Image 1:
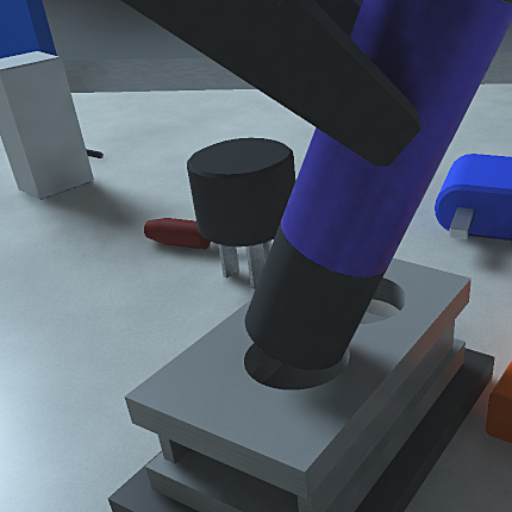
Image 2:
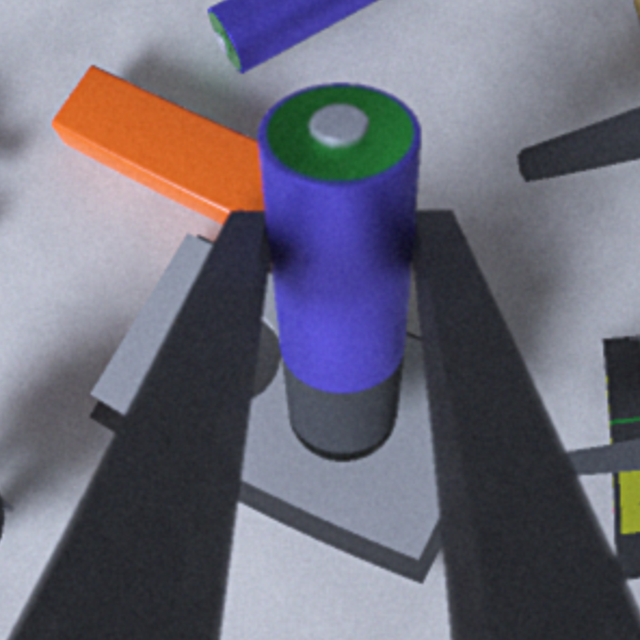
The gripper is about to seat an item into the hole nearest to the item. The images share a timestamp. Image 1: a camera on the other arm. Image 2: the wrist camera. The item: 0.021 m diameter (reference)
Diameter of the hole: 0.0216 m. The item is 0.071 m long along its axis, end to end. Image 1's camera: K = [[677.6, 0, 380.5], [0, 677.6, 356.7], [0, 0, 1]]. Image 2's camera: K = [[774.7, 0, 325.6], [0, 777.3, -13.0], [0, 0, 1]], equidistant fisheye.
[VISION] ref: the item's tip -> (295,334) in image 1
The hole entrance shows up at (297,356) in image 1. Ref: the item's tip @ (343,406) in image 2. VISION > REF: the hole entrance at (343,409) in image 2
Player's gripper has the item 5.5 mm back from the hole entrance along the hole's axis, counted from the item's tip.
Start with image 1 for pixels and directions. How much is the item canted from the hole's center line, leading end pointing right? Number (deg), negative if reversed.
-23

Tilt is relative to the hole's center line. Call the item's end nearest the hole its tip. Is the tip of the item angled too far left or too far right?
Too far left

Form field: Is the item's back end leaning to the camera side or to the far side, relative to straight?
The back end leans 5° to the camera side.

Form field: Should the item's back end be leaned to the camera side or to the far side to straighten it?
The back end should be leaned 5° to the far side.

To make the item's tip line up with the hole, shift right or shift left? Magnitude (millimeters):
Left, 0.1 mm
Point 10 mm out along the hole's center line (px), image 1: (293,315)
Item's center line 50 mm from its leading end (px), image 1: (397,101)
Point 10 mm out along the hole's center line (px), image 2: (342,404)
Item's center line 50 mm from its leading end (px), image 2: (341,234)
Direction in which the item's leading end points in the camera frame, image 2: [0.02, 0.87, 0.49]
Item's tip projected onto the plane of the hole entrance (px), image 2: (343,409)
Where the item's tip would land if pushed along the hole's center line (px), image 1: (297,356)

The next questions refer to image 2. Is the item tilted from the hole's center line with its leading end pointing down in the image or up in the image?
Down

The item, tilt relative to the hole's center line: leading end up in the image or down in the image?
Down
